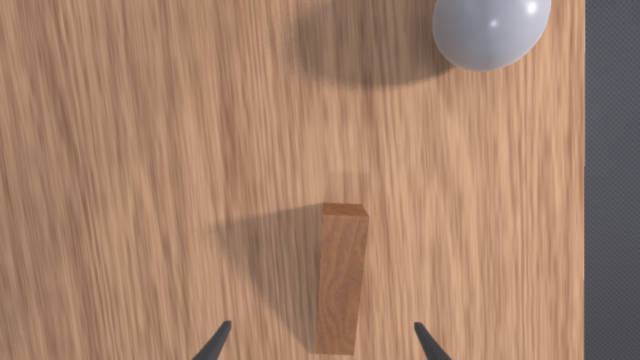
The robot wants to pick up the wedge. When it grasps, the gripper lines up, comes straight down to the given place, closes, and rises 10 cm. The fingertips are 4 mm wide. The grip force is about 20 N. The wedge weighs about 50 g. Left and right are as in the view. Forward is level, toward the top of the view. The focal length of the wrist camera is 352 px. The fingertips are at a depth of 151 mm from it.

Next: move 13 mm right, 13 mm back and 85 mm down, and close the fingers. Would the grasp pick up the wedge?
No.

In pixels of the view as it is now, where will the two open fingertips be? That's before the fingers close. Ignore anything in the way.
(284, 277) and (401, 278)

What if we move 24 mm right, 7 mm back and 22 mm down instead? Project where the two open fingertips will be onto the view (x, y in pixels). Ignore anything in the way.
(291, 315) and (450, 316)

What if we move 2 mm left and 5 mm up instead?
(224, 330) and (413, 332)

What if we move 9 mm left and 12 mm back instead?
(210, 349) and (391, 351)
